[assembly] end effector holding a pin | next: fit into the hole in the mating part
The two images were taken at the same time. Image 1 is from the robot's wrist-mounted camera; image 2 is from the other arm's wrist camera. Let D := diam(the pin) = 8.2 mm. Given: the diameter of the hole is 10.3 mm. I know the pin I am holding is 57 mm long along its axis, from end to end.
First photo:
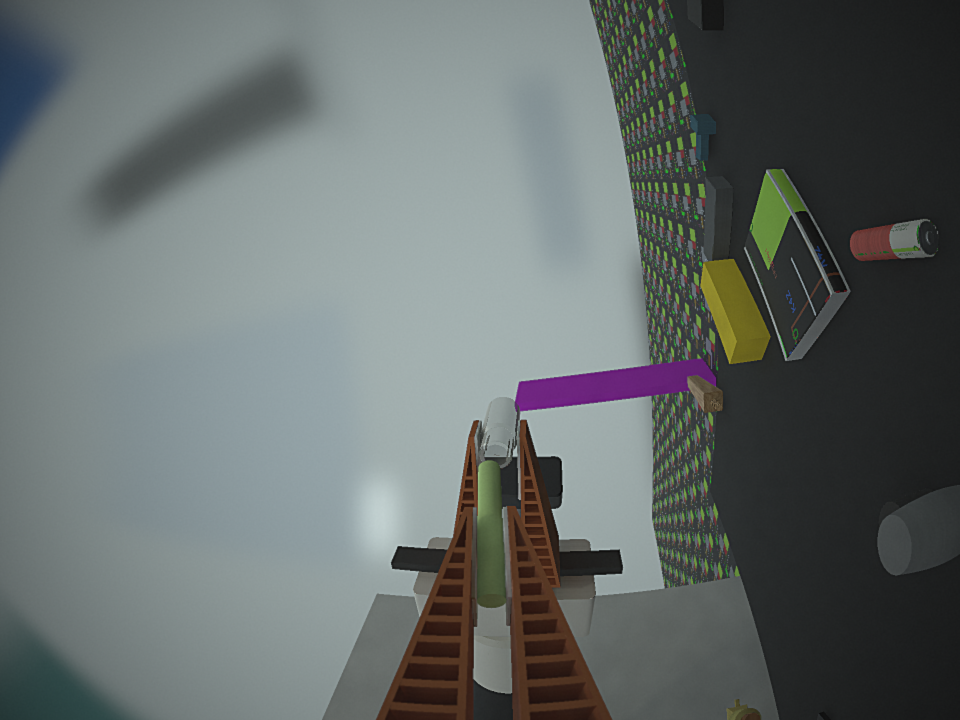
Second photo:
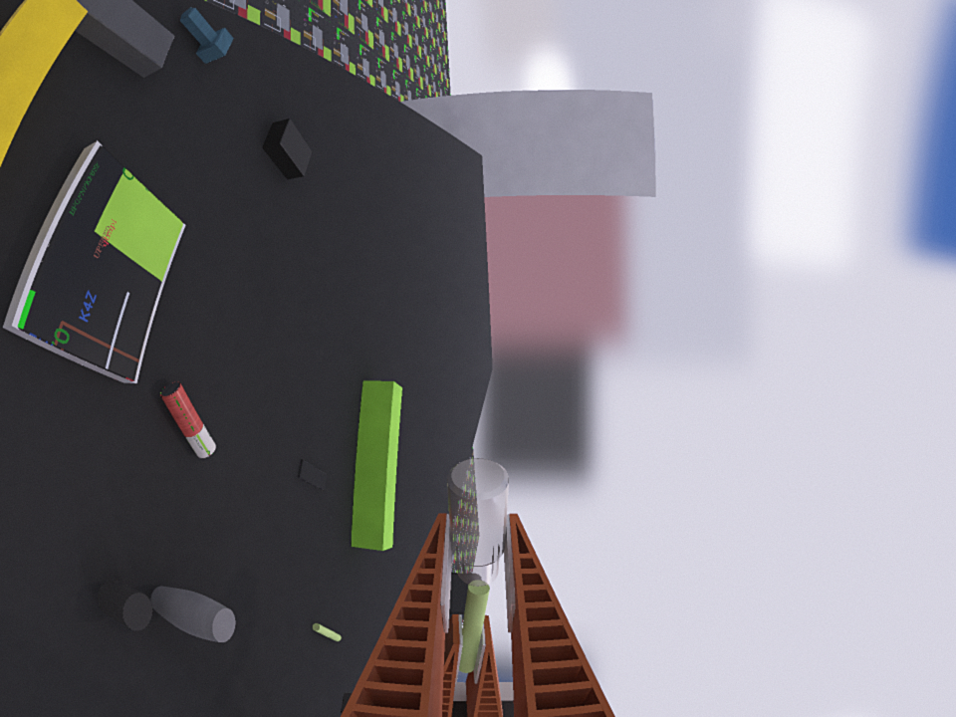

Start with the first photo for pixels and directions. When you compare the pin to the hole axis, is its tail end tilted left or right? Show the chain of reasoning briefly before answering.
Tip at (489, 468)
50 mm back along its center line: (491, 581)
If it were straight, that would be at (470, 562)
The difference has a component of 25.0 px right
At about 3.57 px/mm, that's 25.0 / 3.57 = 7.0 mm
Its tail end leans asin(7.0 / 50) = 8° that way, so its tip points left
=> Right

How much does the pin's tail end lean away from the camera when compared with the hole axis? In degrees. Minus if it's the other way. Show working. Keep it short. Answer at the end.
If it were straight, the pin would be seen about 33° from end-on
It's seen about 42° from end-on
Its tail end leans 42 - 33 = 9° farther from the camera, so its tip points closer to the camera
=> 9

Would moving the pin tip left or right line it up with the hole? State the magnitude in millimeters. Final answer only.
1.5 mm right

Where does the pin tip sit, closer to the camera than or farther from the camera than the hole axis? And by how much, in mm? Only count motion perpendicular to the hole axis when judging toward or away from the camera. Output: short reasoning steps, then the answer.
Tip at (489, 468), hole at (495, 455)
Gap along the axis ≈ 19.0 mm
Pushed straight in, it lands at (494, 444)
Its miss has a component of 10.8 px closer to the camera
Scale that way ≈ 2.09 px/mm
Offset = 10.8 / 2.09 = 5.2 mm
=> 5.2 mm closer
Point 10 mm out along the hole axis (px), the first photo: (493, 468)
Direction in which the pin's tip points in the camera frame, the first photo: [0.00, -0.46, 0.89]
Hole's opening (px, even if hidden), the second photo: (477, 570)
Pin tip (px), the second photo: (479, 587)
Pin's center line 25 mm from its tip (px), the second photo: (472, 626)
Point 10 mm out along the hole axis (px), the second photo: (477, 586)
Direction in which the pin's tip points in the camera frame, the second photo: [0.11, -0.95, -0.28]
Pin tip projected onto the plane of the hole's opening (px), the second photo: (479, 558)
